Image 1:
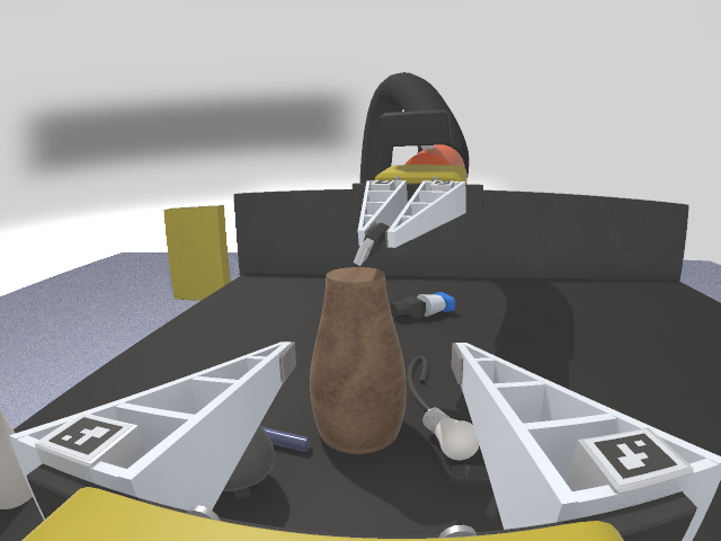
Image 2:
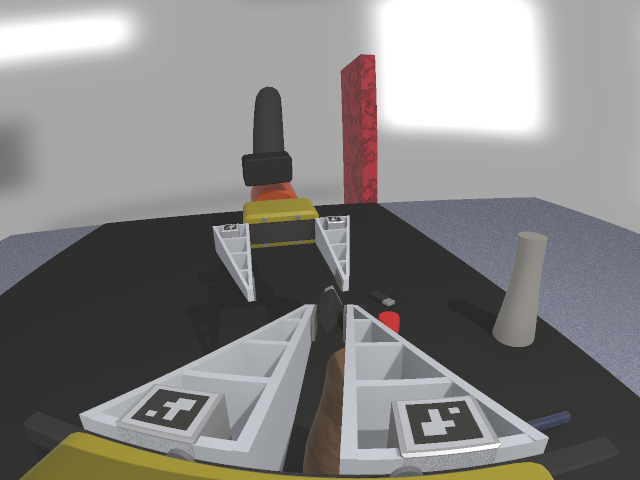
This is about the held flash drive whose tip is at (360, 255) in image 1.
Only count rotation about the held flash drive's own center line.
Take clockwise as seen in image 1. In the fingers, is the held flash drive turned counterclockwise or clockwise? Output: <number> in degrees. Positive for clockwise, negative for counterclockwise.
26
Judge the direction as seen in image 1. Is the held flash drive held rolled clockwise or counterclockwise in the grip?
Clockwise
